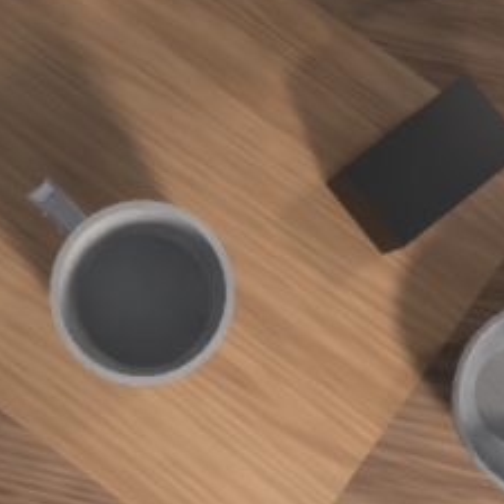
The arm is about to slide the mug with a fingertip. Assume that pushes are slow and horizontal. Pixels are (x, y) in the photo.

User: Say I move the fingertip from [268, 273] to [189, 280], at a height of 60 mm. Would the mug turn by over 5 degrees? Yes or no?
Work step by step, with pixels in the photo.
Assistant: In the photo, it goes mostly left.
The center of mass is at [134, 288].
The push's line passes through the center of mass.
Pushing left, through the center of mass, slides it with almost no turn.
Answer: No
